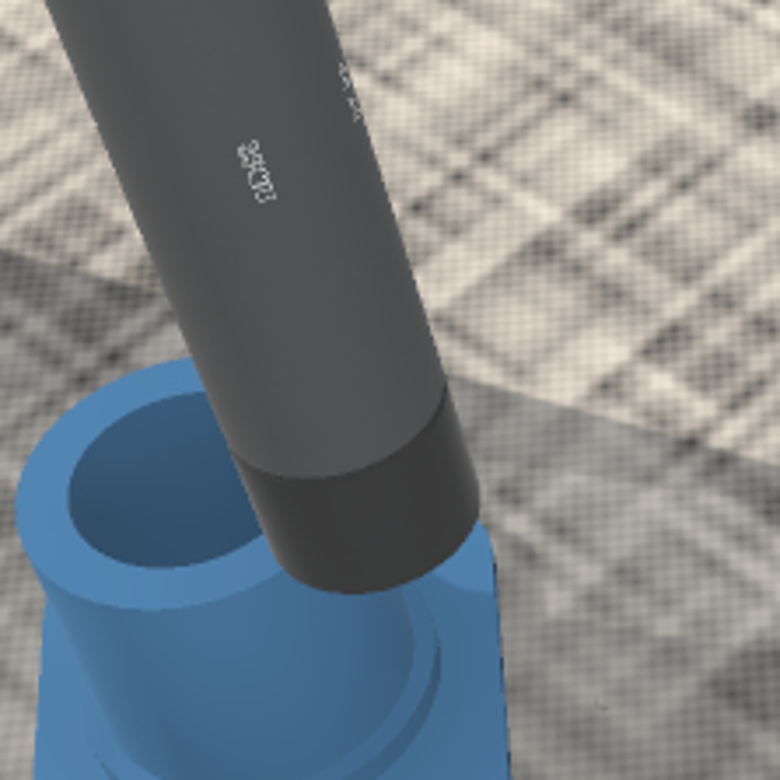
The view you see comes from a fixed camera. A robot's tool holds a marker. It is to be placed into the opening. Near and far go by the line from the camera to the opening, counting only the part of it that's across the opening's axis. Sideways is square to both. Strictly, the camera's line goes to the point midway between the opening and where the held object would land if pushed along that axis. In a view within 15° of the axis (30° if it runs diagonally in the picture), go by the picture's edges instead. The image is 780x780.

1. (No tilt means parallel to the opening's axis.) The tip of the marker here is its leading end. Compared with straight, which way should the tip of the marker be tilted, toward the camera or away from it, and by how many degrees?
Away from the camera, 3°

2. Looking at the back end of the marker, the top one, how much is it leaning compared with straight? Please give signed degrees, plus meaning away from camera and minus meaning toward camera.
+3°

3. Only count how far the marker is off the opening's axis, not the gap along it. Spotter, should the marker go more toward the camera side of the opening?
No

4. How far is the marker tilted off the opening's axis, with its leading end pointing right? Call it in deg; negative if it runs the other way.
2

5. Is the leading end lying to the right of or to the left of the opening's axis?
right

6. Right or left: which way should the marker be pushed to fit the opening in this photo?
It should be pushed to the left.
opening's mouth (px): (186, 477)
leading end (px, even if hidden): (377, 520)
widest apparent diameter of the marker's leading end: 194 px
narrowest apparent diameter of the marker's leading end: 134 px
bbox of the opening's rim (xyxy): [68, 391, 303, 568]
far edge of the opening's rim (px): (161, 399)
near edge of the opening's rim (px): (212, 559)
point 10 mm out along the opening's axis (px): (156, 399)
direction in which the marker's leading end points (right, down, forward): [0.07, 0.67, 0.74]
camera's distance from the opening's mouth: 24.5 cm
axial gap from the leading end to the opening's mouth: 3.1 mm
